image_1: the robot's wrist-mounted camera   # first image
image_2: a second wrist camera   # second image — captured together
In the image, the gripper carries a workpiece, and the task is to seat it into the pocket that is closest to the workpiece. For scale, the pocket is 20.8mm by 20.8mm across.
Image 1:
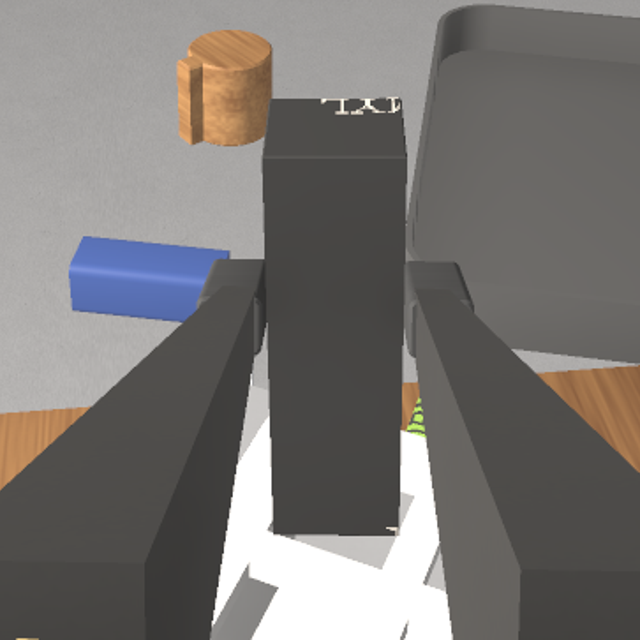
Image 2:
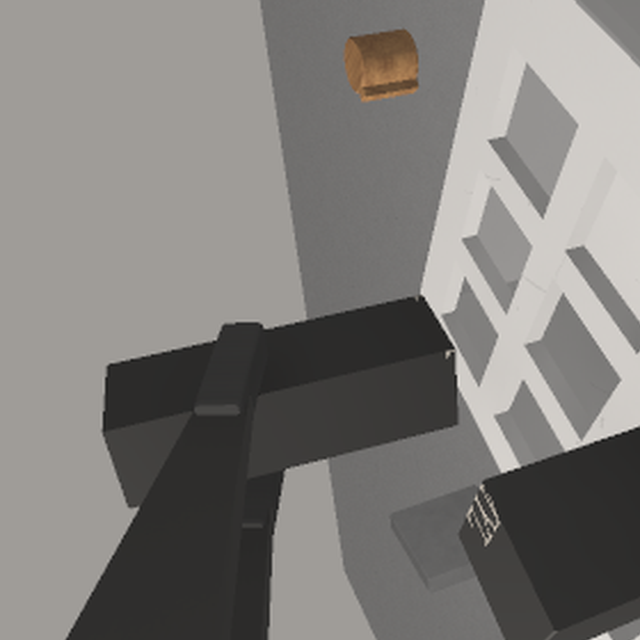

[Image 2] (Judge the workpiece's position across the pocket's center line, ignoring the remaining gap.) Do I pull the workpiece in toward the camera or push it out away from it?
Push it out away from the camera, 3 mm.
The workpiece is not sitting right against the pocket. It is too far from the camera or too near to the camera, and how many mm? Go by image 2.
Too near to the camera, by 3 mm.
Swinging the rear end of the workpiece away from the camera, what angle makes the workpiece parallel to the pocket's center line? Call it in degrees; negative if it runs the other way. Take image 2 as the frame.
-6
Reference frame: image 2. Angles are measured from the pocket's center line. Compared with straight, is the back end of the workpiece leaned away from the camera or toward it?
Away from the camera
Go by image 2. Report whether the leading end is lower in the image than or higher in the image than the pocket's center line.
lower
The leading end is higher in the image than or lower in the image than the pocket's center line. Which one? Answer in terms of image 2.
lower
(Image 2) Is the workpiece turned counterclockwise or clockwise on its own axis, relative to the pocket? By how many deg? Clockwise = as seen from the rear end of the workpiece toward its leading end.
counterclockwise, 21 deg
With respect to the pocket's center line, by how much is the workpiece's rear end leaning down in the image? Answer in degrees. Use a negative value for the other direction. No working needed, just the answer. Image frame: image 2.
-2
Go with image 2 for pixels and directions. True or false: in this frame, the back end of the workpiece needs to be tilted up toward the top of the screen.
False
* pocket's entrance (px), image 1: [345, 506]
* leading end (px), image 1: [336, 493]
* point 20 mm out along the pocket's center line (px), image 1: [350, 421]
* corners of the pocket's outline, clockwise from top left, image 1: [312, 448], [421, 482], [381, 570], [266, 530]
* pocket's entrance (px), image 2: [467, 324]
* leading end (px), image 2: [440, 358]
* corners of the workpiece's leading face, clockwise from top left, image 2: [423, 294], [456, 348], [458, 425], [427, 366]
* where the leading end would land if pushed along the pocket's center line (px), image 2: [480, 346]
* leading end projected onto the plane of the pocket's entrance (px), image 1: [334, 533]
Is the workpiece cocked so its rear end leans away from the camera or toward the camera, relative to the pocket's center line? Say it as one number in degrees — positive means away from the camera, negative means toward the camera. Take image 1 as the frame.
6
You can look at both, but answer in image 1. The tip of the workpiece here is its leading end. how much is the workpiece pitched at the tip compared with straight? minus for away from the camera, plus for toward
+6°
